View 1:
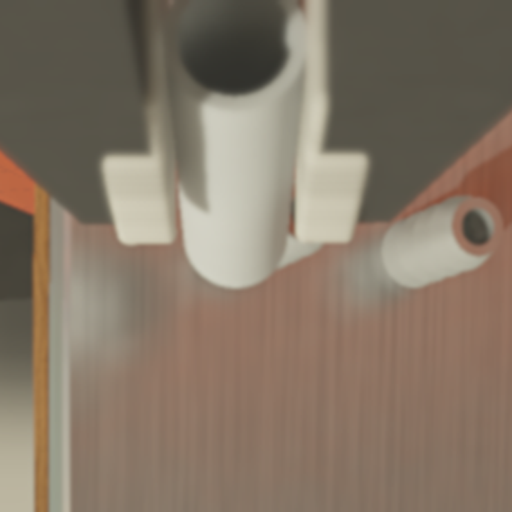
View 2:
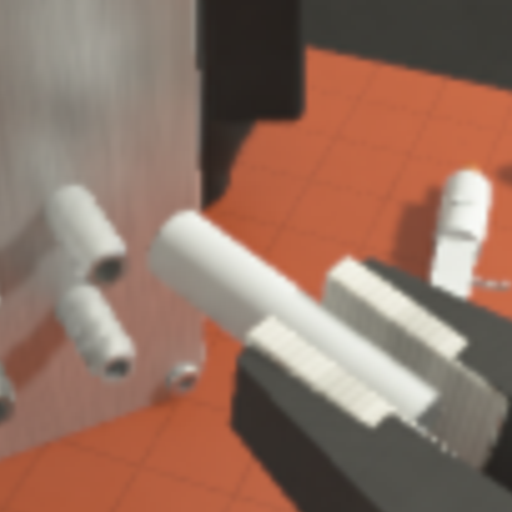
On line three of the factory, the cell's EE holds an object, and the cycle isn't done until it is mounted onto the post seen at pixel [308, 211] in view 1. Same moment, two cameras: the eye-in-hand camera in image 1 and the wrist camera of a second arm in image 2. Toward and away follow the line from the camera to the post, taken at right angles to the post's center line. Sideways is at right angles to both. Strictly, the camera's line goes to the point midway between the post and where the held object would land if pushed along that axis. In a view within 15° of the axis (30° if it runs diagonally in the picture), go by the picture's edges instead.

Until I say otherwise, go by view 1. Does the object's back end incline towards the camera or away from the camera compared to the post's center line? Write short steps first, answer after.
Leading end at [236, 236]
30 mm back along its center line: [235, 132]
If it were straight, that would be at [343, 177]
The difference has a component of 68.5 px towards the camera
At about 10.0 px/mm, that's 68.5 / 10.0 = 6.8 mm
Its back end leans asin(6.8 / 30) = 13° that way, so its leading end points away from the camera
So: Towards

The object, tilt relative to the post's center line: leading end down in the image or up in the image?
Down

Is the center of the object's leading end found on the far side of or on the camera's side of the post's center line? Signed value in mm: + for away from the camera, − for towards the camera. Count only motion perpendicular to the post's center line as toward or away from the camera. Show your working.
View 1: leading end at [236, 236], post at [308, 211]
View 2: leading end at [172, 242], post at [108, 270]
Let g be the gap along the axis, d the offset away from view 1's camera, and s the offset downward in view 1
s ≈ -1.3 mm
In view 1 it looks -8.3 mm out along the axis: 0.42 g + 0.91 d + 0.01 s = -8.3
In view 2 it looks 1.8 mm out along the axis: 0.7 g + 0.12 d - 0.71 s = 1.8
Solving: g = 3.1 mm, d = -10.5 mm
So: -10.5

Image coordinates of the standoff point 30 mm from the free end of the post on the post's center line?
[425, 149]

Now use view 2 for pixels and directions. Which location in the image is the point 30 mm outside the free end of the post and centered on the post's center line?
[190, 395]

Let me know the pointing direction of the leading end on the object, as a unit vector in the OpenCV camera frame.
[-0.74, -0.54, 0.41]

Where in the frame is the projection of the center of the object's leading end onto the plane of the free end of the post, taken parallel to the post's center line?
[164, 231]

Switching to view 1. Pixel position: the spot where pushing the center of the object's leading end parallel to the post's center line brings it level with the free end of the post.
[227, 241]
